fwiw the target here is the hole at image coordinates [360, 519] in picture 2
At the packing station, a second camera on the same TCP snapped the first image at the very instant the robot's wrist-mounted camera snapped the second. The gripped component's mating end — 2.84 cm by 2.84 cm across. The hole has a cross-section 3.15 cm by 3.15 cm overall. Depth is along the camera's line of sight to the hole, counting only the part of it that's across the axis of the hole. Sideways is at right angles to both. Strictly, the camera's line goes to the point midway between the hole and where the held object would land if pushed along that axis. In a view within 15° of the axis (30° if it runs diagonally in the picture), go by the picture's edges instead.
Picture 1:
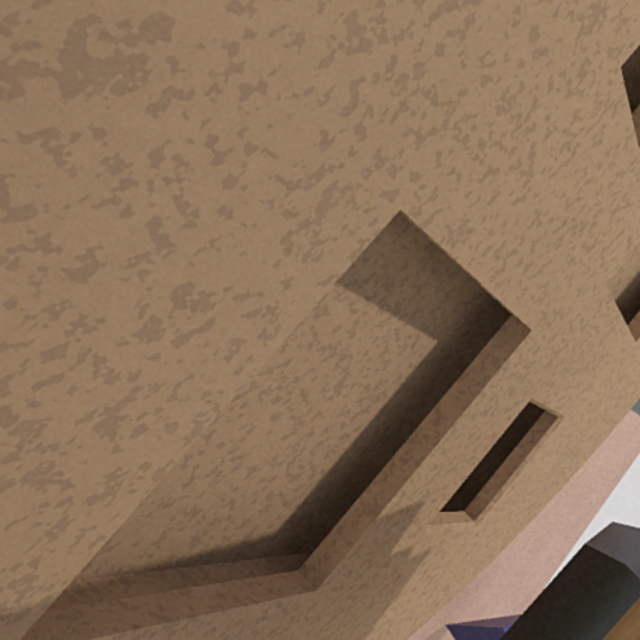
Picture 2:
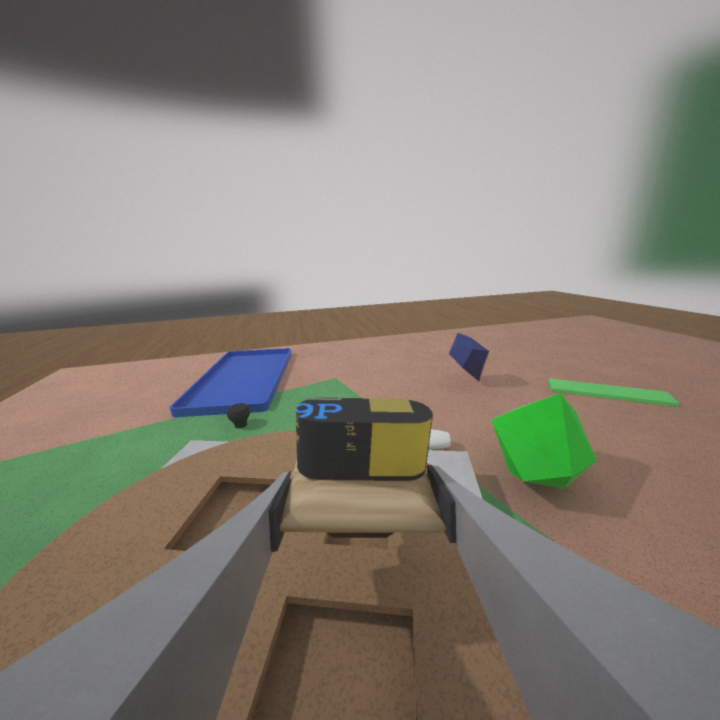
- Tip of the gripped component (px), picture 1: [559, 576]
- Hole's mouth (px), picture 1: [501, 468]
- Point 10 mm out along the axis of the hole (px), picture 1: [534, 498]
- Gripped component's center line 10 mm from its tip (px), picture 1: [600, 620]
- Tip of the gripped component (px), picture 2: [358, 517]
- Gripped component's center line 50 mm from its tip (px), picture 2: [364, 416]
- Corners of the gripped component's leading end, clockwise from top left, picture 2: [335, 499], [380, 500], [385, 538], [333, 538]
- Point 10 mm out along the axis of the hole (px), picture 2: [359, 504]
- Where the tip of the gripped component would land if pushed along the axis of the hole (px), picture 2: [361, 561]
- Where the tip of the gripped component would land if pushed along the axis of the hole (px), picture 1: [453, 476]

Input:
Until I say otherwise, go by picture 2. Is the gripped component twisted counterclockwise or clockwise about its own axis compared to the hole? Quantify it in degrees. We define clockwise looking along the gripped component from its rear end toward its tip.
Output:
Counterclockwise, 8.7°

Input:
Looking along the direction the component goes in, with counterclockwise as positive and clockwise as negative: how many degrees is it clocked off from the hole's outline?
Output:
8.7°

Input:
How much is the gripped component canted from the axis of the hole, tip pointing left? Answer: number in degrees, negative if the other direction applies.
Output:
4.5

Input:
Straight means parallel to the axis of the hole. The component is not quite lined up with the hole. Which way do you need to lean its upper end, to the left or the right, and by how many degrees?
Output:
To the left, 4.5°

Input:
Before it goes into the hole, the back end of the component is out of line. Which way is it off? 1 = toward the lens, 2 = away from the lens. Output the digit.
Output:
2

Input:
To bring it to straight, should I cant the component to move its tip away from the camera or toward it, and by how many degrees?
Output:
Tip away from the camera, 1.7°

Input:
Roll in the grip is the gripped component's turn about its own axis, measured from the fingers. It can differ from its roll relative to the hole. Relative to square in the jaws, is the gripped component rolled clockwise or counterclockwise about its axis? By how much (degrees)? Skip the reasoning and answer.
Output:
Counterclockwise, 0.6°

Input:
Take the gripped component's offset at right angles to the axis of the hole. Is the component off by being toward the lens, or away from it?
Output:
Toward the lens, 24 mm.

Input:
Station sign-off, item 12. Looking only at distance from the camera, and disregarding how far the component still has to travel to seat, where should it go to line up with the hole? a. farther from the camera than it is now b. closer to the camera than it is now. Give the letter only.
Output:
a

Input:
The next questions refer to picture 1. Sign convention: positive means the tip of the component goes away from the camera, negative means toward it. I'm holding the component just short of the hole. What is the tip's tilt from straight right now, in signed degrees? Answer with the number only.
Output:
-3.1

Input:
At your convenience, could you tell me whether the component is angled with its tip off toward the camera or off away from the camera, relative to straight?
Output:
Toward

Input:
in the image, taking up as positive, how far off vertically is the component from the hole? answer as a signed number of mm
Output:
-7 mm
